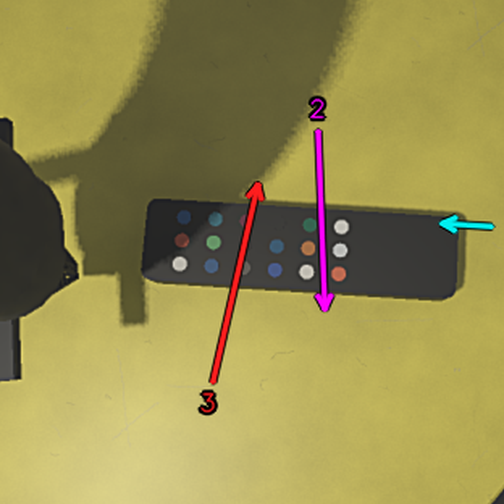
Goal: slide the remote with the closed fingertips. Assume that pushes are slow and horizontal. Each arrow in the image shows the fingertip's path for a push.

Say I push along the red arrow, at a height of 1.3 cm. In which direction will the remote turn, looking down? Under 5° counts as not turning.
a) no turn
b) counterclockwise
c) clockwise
c
